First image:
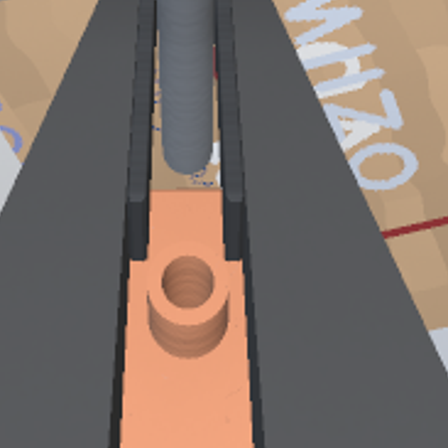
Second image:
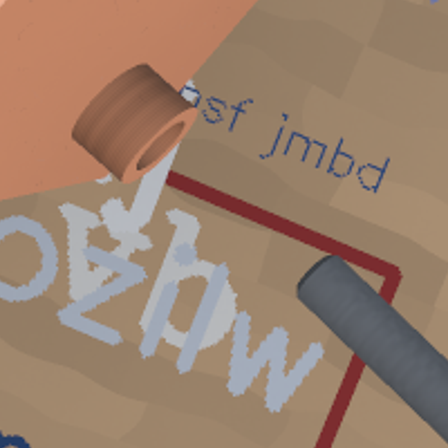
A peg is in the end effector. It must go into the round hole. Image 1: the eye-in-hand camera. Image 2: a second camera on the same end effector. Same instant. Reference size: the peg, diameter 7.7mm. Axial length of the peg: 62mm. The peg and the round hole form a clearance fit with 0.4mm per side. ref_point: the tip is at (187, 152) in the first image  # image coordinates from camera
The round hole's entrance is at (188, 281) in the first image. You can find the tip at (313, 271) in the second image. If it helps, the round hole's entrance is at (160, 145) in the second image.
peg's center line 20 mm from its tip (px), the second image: (420, 375)
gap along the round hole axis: 25 mm
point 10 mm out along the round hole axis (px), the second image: (218, 197)
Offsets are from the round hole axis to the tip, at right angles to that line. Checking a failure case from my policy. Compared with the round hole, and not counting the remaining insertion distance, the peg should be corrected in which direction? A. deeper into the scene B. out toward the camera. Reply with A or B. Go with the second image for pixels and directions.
B
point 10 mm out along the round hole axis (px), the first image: (187, 240)
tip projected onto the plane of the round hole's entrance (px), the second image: (170, 144)
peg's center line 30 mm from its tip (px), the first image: (185, 31)
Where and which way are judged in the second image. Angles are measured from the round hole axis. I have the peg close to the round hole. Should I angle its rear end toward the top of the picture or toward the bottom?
Top
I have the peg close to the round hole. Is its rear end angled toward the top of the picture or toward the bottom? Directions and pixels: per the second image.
Bottom
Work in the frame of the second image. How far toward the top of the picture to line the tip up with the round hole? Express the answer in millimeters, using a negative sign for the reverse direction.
-1
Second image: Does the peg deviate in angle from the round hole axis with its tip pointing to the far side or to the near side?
far side
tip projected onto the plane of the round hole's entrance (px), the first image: (188, 260)
